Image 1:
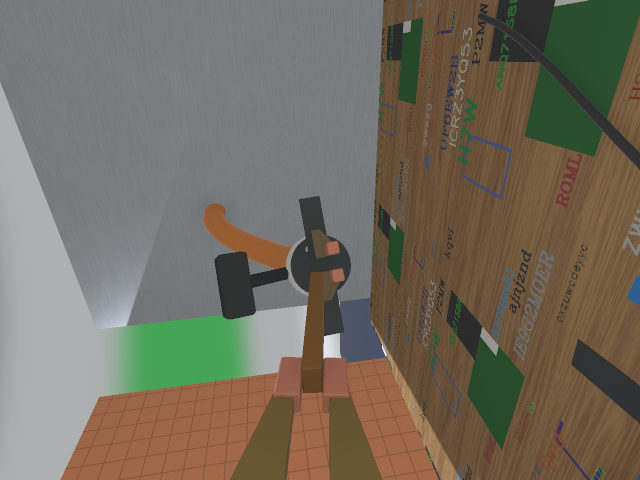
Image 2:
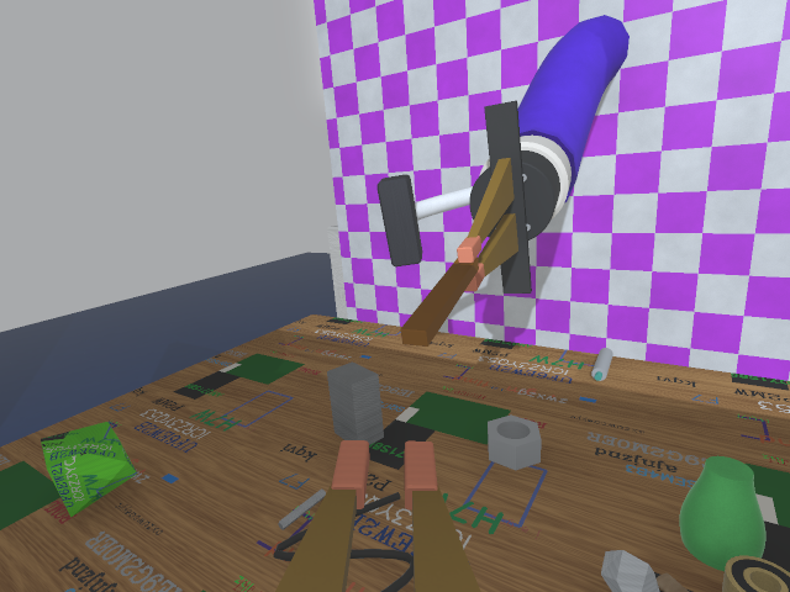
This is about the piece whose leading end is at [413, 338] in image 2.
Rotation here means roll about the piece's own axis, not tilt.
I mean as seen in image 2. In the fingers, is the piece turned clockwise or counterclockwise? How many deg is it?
clockwise, 3 deg
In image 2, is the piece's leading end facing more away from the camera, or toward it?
toward
